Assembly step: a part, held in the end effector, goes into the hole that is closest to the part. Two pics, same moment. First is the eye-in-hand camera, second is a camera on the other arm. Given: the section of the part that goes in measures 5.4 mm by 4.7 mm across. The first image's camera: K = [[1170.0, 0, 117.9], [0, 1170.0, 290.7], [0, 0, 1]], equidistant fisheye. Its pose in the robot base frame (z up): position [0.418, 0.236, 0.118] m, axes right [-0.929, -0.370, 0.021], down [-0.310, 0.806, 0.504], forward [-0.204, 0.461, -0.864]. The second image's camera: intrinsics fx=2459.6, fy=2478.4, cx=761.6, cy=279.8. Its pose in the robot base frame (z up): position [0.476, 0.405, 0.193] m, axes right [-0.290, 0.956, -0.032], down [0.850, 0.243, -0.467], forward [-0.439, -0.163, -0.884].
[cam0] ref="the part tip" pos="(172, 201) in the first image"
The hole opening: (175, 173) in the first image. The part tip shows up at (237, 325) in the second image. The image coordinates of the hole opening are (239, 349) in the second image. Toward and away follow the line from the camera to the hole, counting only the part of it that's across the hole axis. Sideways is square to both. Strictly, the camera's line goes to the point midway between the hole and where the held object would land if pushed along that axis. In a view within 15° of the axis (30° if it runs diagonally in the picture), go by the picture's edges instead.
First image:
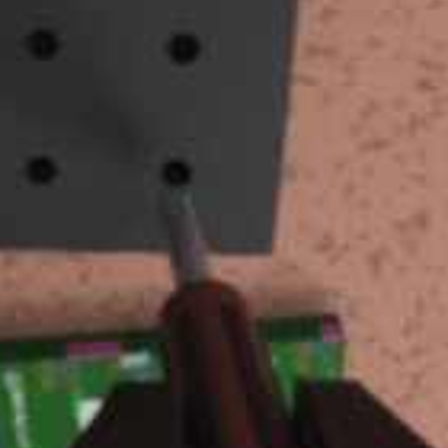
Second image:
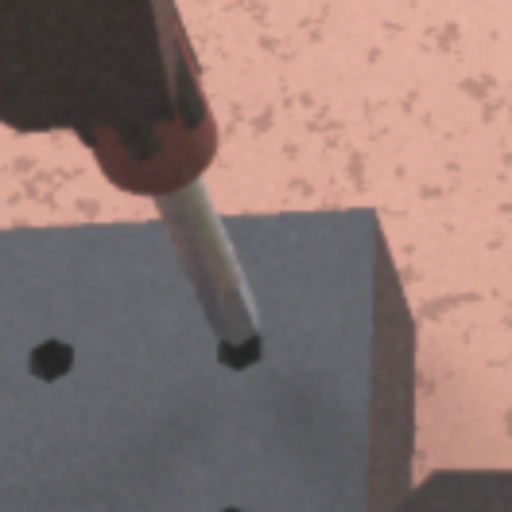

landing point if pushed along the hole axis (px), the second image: (252, 355)
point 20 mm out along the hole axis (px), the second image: (198, 265)
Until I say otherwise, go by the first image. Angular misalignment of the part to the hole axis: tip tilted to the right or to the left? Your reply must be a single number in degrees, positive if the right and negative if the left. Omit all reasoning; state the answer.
-3
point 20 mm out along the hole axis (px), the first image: (184, 229)
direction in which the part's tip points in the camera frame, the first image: [-0.07, -0.50, 0.86]
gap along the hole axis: 7.4 mm
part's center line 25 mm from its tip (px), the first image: (193, 279)
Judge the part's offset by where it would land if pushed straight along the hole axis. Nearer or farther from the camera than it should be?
farther
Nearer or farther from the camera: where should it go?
nearer
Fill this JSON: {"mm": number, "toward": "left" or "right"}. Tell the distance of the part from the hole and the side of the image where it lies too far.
{"mm": 1.1, "toward": "left"}
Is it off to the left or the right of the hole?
left
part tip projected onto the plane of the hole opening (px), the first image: (169, 181)
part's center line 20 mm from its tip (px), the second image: (195, 229)
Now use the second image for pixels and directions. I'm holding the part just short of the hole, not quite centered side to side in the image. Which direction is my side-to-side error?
Rightward.
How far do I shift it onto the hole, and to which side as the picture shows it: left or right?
0.9 mm to the left
